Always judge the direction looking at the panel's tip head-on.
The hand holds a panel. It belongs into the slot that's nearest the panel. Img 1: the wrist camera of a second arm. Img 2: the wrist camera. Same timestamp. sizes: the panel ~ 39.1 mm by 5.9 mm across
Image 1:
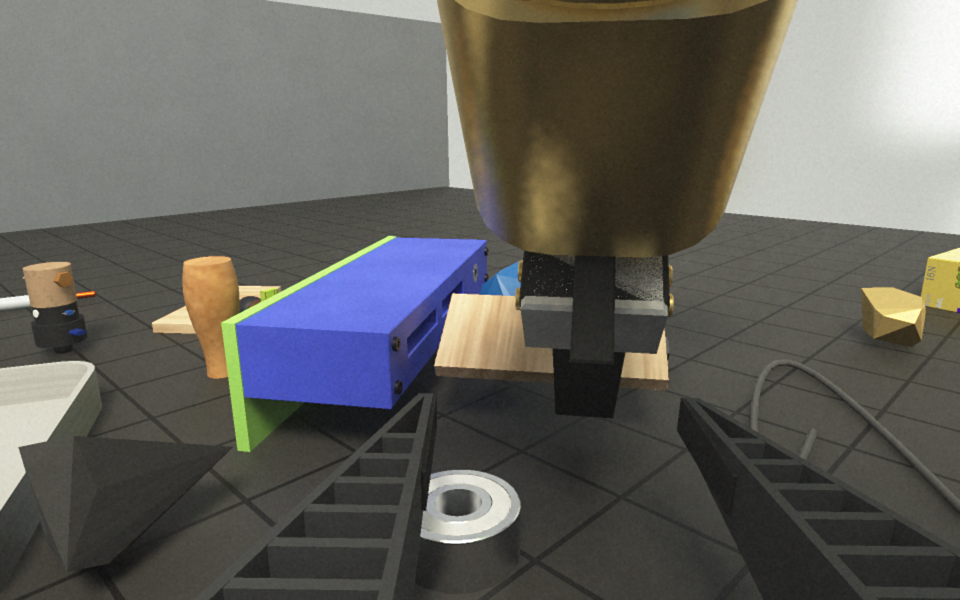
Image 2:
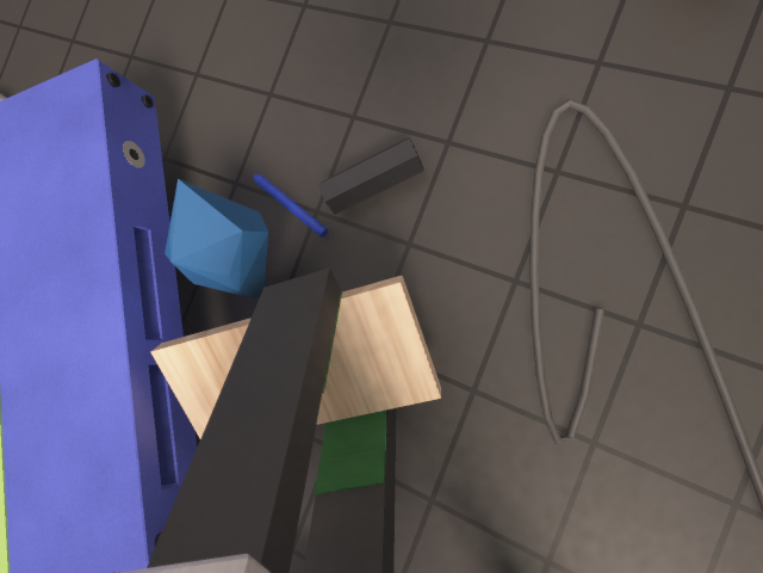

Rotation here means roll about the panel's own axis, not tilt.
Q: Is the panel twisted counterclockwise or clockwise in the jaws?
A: Counterclockwise
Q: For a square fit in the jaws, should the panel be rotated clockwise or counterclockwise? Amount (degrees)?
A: 16.3° clockwise
